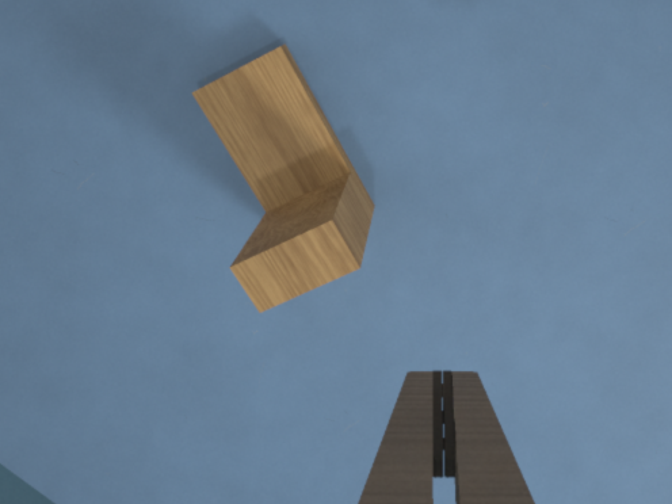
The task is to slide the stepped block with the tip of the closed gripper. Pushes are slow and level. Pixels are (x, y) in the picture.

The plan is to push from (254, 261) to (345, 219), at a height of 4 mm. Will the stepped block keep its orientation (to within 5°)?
No
